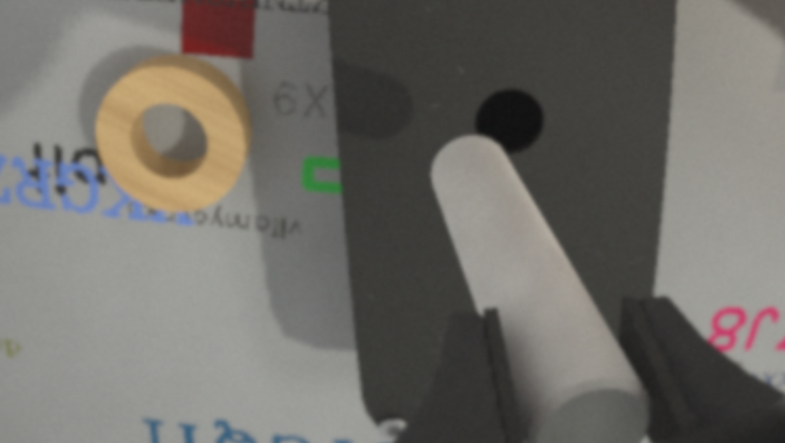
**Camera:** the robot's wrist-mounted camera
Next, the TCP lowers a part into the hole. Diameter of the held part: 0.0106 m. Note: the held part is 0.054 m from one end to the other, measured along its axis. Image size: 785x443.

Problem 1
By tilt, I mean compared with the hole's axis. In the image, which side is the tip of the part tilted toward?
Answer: Left
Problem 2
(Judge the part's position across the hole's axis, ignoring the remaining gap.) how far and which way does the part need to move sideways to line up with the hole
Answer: 7.5 mm right
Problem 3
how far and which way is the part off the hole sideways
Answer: 7.5 mm left
